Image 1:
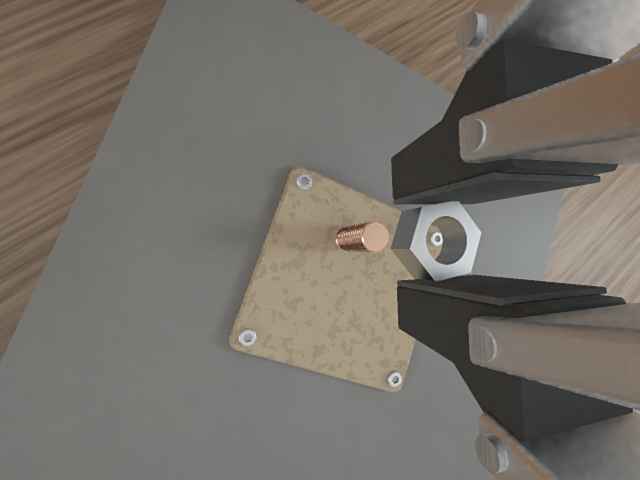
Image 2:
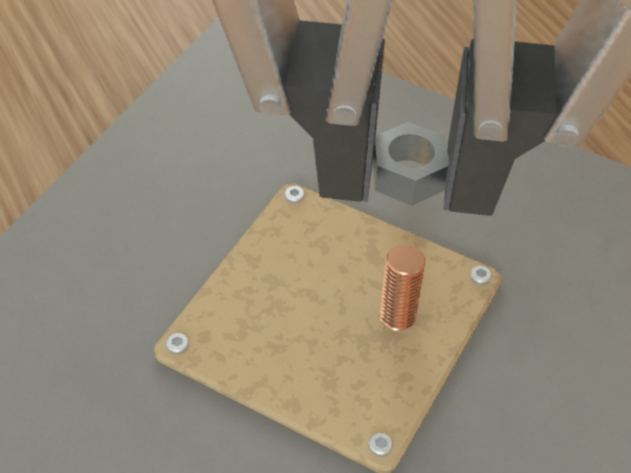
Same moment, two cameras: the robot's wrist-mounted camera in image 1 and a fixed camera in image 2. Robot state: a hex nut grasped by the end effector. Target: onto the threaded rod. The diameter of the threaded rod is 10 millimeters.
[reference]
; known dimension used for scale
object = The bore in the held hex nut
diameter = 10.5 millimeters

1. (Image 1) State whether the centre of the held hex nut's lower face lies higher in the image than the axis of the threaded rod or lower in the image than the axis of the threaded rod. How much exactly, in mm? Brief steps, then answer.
Leading end at (423, 241), threaded rod at (376, 236)
Gap along the axis ≈ 27.8 mm
Pushed straight on, it lands at (372, 243)
Its miss has a component of 6.6 px down in the image
Scale that way ≈ 3.17 px/mm
Offset = 6.6 / 3.17 = 2.1 mm
=> lower, 2.1 mm

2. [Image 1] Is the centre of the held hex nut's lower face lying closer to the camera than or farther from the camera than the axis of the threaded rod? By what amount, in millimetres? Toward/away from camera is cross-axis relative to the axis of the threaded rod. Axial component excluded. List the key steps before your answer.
Image 1: leading end at (423, 241), threaded rod at (376, 236)
Image 2: leading end at (408, 176), threaded rod at (405, 258)
Let g be the gap along the axis, d the offset away from image 1's camera, and s the offset downward in image 1
s ≈ 2.1 mm
In image 1 it looks 11.1 mm out along the axis: 0.45 g + 0.89 d - 0.02 s = 11.1
In image 2 it looks 18.8 mm out along the axis: 0.64 g - 0.77 d - 0.05 s = 18.8
Solving: g = 27.7 mm, d = -1.5 mm
=> closer, 1.5 mm

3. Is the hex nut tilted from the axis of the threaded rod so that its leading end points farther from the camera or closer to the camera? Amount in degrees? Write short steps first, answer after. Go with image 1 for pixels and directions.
Leading end at (423, 241)
10 mm back along its center line: (451, 240)
If it were straight, that would be at (451, 240)
The difference has a component of 0.0 px closer to the camera
At about 3.99 px/mm, that's 0.0 / 3.99 = 0.0 mm
Its tail end leans asin(0.0 / 10) = 0° that way
=> 0 degrees
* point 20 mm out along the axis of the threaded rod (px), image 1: (410, 233)
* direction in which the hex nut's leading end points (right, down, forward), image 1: [-0.31, 0.03, 0.95]
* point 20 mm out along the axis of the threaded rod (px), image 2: (413, 204)
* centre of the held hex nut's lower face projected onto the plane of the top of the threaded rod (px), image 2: (397, 253)
